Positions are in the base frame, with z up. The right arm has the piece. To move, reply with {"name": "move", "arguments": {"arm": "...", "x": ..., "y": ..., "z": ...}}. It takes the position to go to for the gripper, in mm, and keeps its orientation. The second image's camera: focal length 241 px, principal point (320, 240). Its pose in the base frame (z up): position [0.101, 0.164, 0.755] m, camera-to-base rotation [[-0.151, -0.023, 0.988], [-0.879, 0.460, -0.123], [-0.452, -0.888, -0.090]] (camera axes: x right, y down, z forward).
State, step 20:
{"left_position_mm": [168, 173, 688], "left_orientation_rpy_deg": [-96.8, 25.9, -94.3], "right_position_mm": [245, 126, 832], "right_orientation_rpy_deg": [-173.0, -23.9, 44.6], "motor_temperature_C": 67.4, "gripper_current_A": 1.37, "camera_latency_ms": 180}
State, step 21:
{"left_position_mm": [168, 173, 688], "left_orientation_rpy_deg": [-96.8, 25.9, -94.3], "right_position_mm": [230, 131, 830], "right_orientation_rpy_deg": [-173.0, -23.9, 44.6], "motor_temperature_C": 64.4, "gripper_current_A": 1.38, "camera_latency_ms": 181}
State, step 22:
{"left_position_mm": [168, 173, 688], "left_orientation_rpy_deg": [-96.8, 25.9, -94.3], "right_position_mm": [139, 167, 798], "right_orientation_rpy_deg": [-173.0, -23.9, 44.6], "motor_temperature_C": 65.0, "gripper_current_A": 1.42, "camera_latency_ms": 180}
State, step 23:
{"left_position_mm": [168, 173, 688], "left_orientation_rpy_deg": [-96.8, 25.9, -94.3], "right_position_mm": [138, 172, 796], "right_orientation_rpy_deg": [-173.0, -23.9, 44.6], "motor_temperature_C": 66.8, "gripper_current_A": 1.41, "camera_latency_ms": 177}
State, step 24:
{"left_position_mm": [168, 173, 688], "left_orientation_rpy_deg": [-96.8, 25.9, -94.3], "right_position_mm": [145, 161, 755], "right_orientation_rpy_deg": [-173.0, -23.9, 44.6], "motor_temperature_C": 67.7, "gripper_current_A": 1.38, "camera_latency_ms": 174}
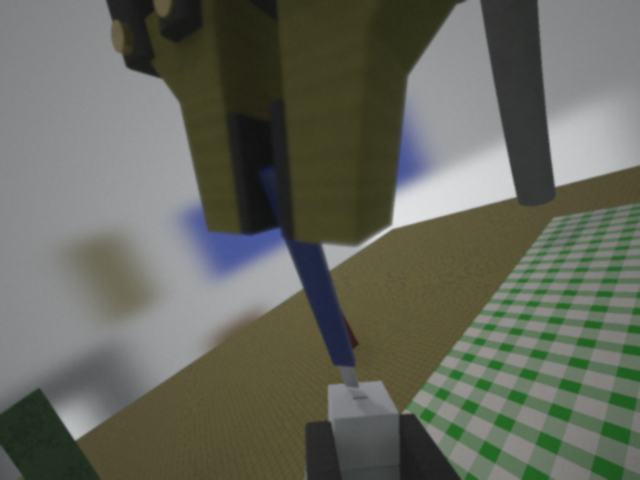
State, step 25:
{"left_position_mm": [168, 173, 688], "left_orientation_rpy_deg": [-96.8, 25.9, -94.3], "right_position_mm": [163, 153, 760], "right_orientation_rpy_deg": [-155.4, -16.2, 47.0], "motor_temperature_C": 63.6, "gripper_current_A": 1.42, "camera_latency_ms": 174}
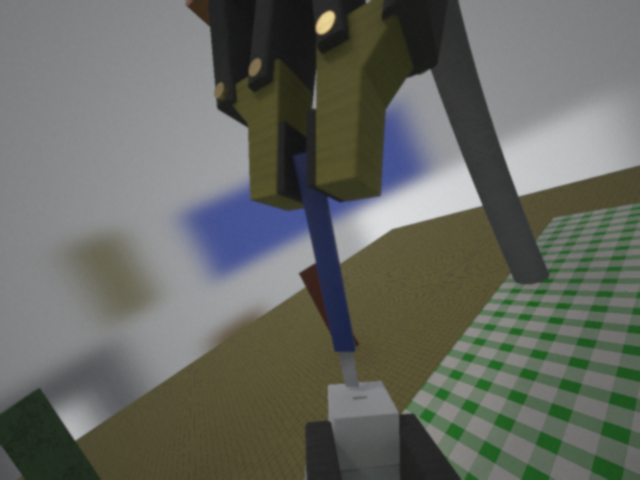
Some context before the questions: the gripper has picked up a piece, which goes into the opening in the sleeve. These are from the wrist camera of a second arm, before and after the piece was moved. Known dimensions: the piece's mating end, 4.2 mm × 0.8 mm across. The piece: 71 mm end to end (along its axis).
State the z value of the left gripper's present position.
688 mm

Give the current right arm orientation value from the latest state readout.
[-155.4, -16.2, 47.0]

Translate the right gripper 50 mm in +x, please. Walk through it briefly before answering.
Now at [163, 153, 760]
Move by [50, 0, 0]
x: 163 + 50 = 213
y: 153 + 0 = 153
z: 760 + 0 = 760
Final answer: {"name": "move", "arguments": {"arm": "right", "x": 213, "y": 153, "z": 760}}
